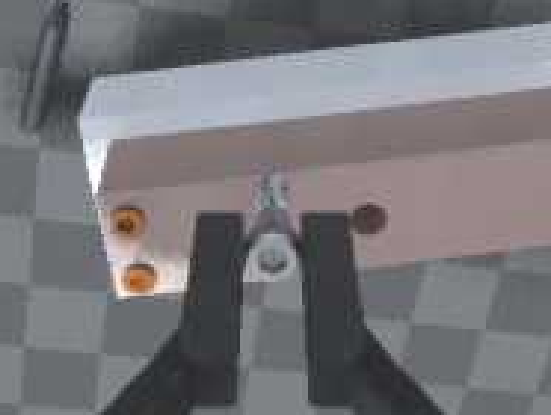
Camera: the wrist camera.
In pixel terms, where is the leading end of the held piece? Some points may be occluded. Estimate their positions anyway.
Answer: [272, 187]

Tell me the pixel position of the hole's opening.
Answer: [368, 219]

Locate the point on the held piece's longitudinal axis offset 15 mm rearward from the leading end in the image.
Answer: [272, 232]

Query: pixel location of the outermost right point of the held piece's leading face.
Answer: [287, 185]

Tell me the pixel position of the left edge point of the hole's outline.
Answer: [349, 222]

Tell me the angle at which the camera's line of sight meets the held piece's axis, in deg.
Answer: 30

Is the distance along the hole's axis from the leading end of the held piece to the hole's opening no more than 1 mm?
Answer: yes

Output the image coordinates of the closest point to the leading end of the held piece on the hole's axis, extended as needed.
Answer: [368, 220]

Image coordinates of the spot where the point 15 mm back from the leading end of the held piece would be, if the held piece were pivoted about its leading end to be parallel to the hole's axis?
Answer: [275, 237]

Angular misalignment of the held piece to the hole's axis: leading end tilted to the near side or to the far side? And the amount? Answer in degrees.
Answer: 4 degrees to the far side

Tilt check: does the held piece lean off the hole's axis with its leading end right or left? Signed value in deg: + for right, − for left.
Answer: 2

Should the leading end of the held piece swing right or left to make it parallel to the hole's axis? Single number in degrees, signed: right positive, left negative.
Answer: -2

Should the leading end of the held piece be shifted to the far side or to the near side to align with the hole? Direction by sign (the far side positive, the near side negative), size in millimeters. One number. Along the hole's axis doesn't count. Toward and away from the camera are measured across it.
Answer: 10.7

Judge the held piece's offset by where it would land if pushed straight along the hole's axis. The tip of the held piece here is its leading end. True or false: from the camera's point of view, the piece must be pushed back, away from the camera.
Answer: True

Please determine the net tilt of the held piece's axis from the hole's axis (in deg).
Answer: 4
